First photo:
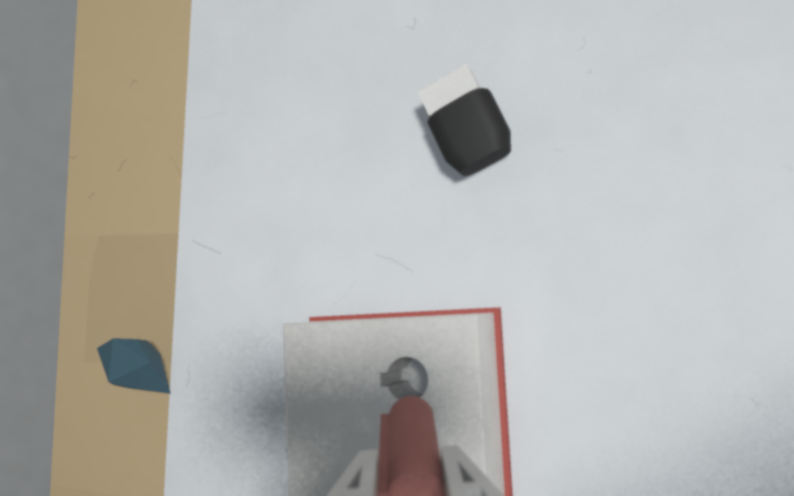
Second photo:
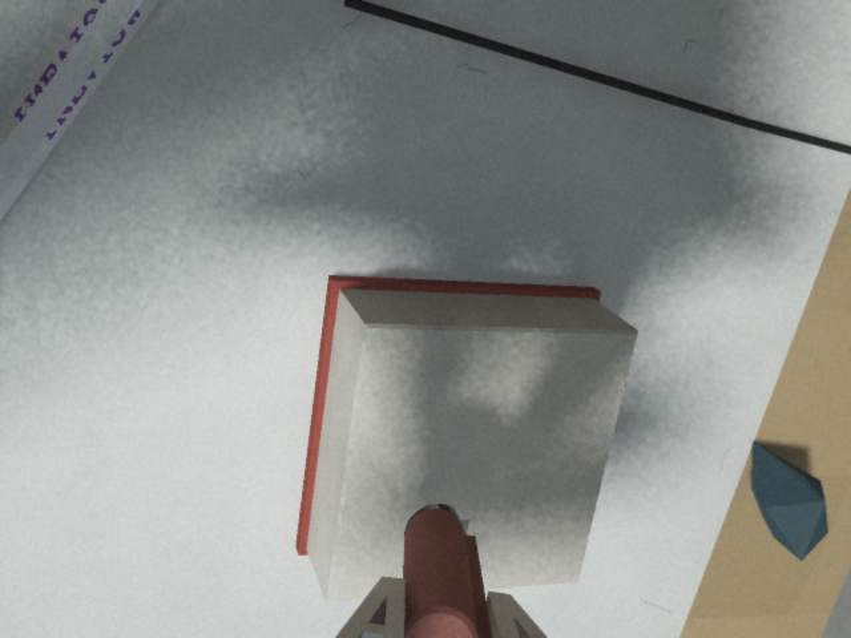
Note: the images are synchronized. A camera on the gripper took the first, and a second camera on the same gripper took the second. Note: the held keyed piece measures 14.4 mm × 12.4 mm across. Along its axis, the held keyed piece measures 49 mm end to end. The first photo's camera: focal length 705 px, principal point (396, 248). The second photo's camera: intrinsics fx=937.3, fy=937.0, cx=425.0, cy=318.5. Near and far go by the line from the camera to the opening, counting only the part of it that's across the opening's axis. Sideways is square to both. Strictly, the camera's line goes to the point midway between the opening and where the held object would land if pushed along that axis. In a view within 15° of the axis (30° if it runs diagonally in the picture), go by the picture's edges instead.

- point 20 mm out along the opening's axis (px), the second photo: (464, 582)
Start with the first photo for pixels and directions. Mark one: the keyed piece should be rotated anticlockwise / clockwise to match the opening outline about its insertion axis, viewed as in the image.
anticlockwise
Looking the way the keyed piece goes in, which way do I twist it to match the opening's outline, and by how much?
Counterclockwise, 2°
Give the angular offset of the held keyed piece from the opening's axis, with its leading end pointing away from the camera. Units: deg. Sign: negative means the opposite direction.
+16
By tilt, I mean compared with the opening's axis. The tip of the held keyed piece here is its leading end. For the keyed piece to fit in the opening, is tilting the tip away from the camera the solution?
No
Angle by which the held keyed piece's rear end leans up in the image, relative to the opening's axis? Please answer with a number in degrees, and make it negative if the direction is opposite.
-18
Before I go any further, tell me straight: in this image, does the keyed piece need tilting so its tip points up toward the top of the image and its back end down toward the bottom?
No
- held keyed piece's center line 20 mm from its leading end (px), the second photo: (436, 574)
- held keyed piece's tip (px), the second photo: (434, 536)
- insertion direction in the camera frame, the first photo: [0.36, 0.07, 0.93]
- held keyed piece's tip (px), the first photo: (411, 416)
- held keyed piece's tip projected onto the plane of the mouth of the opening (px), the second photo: (411, 496)
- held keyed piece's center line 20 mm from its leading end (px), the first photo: (413, 446)
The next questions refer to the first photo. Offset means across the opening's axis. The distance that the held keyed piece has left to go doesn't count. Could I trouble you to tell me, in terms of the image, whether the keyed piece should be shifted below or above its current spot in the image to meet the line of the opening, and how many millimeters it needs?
Above, 10.3 mm
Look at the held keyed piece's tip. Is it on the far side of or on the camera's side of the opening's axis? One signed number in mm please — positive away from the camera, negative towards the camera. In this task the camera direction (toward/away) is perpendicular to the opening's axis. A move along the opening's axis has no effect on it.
-3.4
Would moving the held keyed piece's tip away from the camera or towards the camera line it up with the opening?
away
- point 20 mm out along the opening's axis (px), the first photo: (381, 386)
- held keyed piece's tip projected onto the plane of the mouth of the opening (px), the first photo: (429, 408)
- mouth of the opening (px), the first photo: (407, 379)
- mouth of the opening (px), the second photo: (432, 529)
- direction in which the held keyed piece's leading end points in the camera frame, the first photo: [0.00, -0.12, 0.99]
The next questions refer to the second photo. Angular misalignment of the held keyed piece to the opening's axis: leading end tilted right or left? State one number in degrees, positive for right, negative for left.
+9
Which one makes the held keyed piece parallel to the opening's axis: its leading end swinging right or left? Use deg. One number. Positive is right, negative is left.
-9
